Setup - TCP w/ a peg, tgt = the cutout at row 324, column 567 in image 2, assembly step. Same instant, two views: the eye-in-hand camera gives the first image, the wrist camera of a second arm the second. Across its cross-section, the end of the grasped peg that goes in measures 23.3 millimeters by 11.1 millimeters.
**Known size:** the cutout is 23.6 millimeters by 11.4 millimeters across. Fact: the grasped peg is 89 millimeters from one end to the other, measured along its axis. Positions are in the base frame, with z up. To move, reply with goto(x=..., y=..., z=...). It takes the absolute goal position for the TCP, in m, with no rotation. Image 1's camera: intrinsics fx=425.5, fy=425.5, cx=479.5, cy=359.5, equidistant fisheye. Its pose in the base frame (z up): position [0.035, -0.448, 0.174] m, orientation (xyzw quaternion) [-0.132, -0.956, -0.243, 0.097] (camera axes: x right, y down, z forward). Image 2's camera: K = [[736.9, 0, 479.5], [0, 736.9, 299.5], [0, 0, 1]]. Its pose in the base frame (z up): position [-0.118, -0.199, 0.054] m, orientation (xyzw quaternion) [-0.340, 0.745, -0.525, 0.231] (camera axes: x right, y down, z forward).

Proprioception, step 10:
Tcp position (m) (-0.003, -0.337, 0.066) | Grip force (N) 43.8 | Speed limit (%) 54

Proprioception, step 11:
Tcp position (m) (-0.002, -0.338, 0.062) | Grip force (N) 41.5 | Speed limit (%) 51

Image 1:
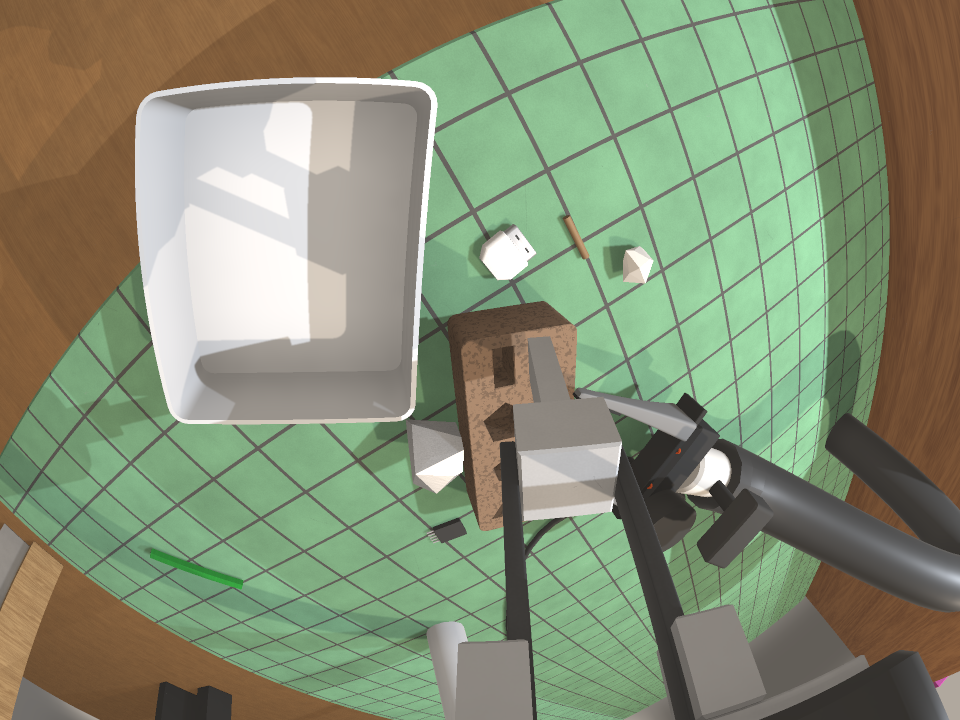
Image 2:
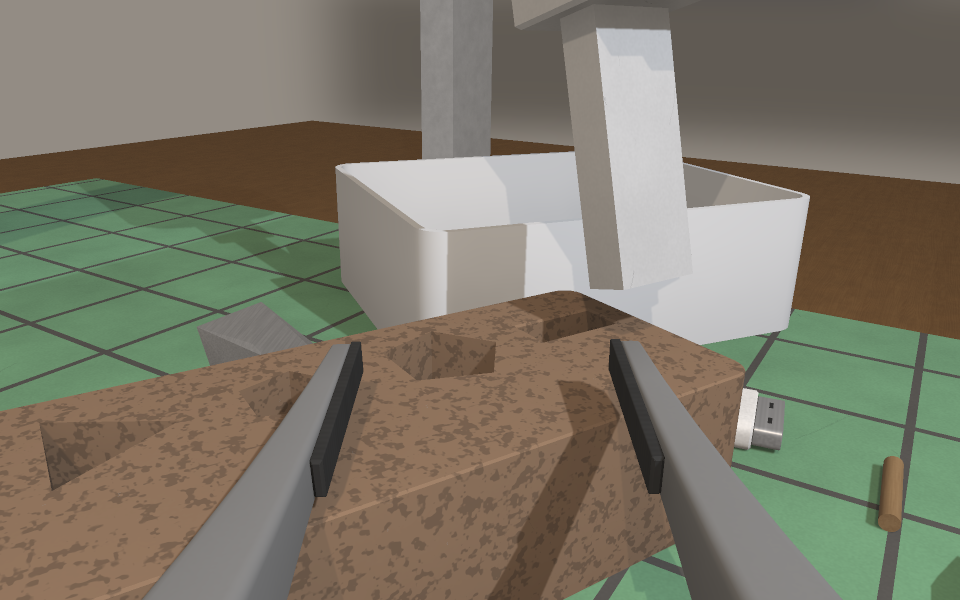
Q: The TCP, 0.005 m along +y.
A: goto(x=-0.002, y=-0.333, z=0.062)
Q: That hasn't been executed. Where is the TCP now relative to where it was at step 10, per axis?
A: (0.001, -0.001, -0.004)
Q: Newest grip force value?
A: 41.5 N
